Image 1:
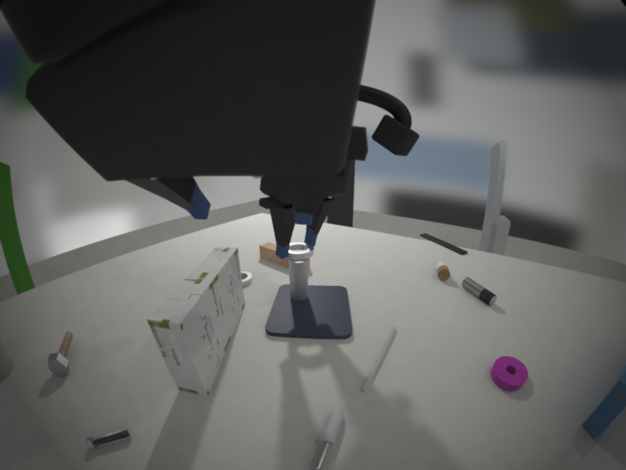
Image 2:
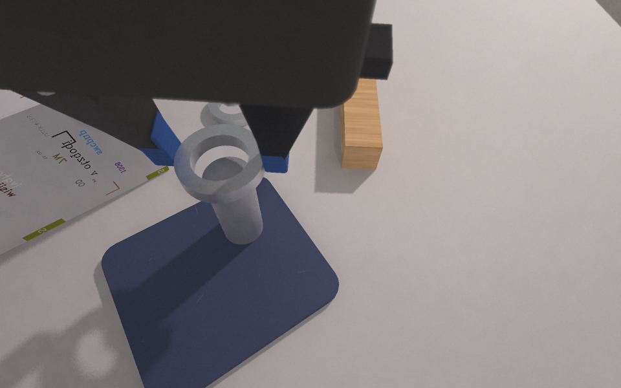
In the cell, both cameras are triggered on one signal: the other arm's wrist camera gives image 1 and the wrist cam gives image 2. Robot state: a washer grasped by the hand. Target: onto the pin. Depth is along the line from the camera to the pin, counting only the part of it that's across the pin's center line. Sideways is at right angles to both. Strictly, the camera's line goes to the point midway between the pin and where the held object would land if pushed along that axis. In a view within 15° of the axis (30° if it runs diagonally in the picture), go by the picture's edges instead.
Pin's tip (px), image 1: (298, 258)
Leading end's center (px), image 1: (298, 253)
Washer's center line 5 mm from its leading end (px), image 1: (298, 248)
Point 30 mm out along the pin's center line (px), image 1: (297, 229)
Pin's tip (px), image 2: (227, 176)
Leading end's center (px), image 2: (223, 167)
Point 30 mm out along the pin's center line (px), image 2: (208, 118)
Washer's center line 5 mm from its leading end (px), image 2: (220, 158)
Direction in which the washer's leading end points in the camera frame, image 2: [-0.02, 0.53, 0.85]
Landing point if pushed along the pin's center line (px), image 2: (226, 176)
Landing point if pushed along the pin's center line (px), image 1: (298, 259)
